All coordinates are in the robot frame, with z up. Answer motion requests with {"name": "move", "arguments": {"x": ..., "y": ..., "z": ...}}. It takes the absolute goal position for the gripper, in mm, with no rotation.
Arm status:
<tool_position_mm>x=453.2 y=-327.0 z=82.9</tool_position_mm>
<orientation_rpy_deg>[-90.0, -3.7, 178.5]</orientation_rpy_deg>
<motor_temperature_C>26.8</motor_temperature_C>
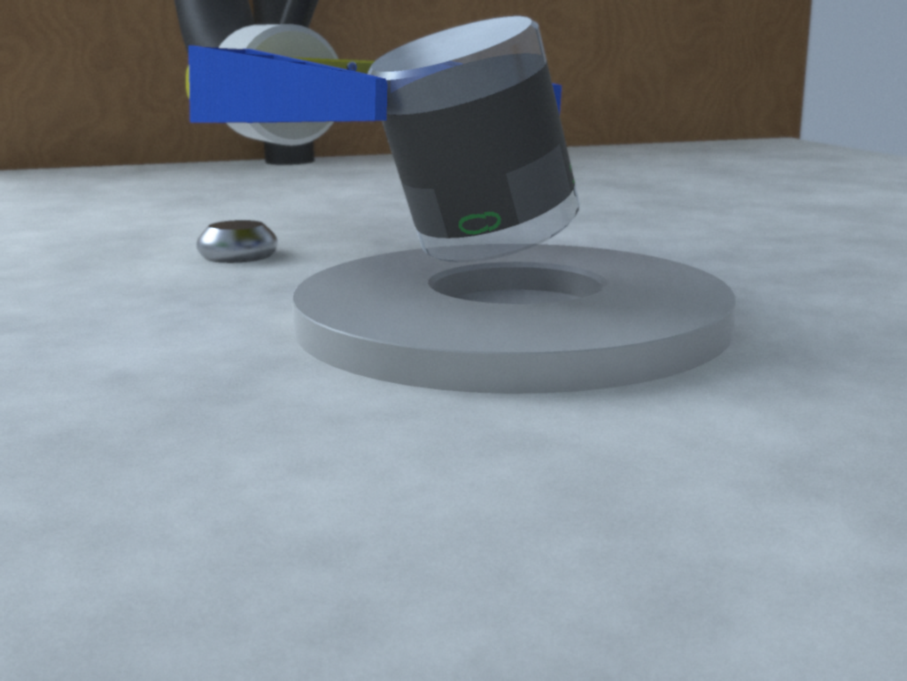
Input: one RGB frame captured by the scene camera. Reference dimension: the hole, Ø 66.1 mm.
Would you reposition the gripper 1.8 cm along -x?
{"name": "move", "arguments": {"x": 435.2, "y": -327.0, "z": 82.9}}
